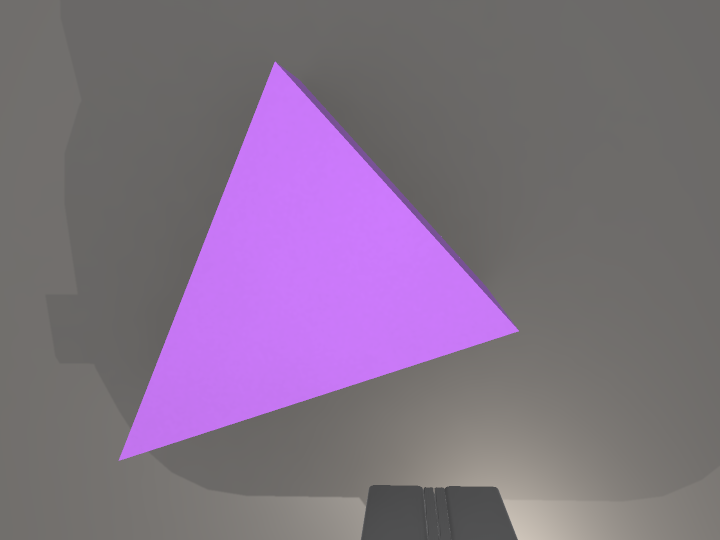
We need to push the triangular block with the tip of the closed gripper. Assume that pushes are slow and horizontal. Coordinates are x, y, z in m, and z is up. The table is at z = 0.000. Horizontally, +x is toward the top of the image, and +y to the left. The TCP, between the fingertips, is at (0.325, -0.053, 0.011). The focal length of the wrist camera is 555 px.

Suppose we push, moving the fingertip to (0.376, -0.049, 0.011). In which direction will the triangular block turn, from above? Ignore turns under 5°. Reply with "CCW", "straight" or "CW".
CCW
